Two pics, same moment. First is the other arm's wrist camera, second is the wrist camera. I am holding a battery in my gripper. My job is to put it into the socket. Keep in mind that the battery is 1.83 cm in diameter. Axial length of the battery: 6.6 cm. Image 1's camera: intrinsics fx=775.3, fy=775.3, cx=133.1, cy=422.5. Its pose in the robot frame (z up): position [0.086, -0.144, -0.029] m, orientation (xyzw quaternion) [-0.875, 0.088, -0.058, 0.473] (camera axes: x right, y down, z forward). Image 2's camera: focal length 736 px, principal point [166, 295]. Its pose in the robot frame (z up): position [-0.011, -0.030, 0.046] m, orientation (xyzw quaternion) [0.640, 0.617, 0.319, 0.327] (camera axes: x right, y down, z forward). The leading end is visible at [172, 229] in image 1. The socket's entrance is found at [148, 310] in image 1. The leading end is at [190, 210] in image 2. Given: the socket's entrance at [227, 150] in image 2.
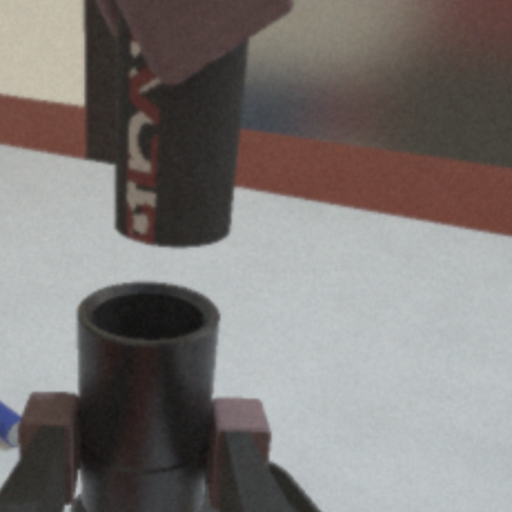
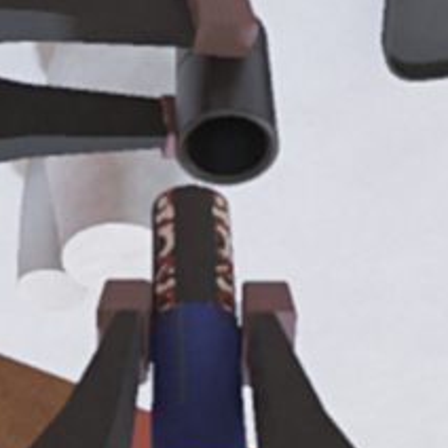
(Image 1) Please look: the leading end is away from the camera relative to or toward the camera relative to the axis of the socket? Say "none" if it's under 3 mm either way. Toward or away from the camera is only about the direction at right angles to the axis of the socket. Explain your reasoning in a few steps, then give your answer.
Image 1: leading end at [172, 229], socket at [148, 310]
Image 2: leading end at [190, 210], socket at [227, 150]
Let g be the gap along the axis, d the offset away from image 1's camera, and s the offset to the right in image 1
s ≈ 3.4 mm
In image 1 it looks 12.8 mm out along the axis: 0.9 g + 0.44 d - 0.01 s = 12.8
In image 2 it looks -9.2 mm across the axis (right is positive): 0.95 d - 0.32 s = -9.2
Solving: g = 18.4 mm, d = -8.5 mm
Answer: Toward

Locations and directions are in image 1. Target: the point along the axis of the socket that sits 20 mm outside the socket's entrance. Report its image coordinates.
[151, 200]

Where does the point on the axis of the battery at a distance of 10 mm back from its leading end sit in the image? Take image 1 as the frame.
[175, 164]

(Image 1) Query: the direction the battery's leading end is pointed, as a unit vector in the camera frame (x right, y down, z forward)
[-0.03, 0.84, 0.54]

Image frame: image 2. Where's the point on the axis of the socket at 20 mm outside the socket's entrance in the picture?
[230, 211]

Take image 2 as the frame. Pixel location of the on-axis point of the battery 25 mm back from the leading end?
[193, 298]

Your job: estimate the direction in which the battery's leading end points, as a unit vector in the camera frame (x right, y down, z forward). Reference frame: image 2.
[-0.01, -0.82, 0.57]

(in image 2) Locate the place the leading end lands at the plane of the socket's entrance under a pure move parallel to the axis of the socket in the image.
[190, 155]

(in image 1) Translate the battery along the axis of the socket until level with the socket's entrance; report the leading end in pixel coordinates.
[167, 332]
